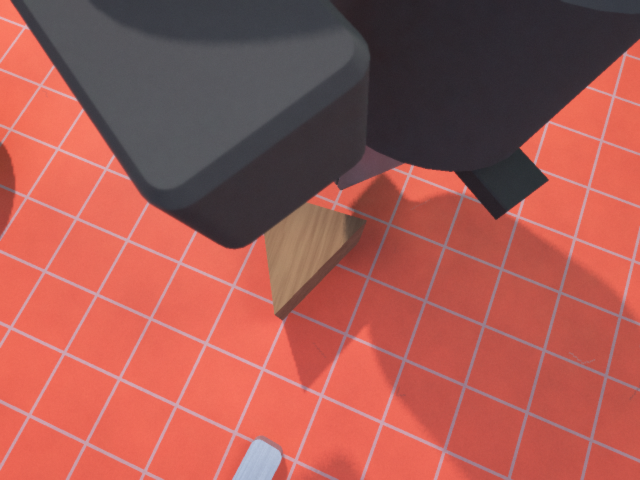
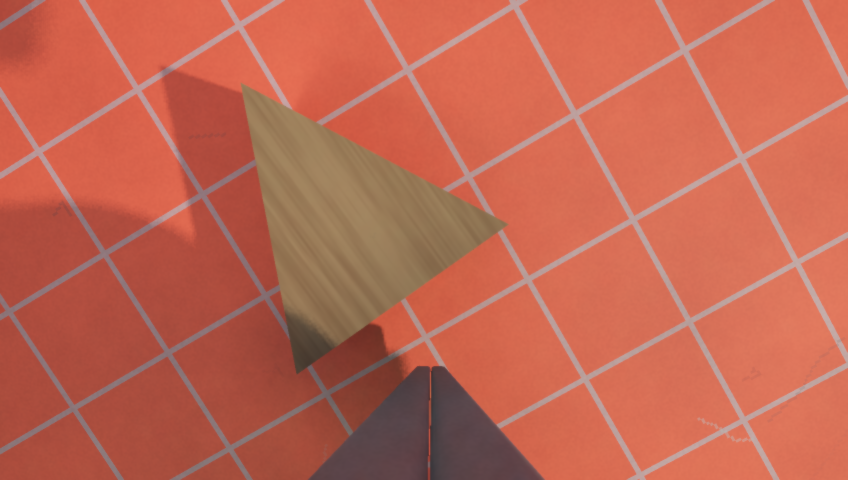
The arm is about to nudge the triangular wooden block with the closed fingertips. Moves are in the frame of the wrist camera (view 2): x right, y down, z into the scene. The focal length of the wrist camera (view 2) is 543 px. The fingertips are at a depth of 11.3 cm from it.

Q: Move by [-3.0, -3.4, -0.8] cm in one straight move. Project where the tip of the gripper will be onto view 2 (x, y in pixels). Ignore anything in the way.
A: [278, 237]

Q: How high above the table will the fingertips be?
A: 2.0 cm

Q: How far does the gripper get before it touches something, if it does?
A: About 1.3 cm

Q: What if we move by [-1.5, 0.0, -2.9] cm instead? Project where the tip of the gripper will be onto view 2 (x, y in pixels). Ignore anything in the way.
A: [335, 452]

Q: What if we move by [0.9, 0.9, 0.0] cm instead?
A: [473, 440]
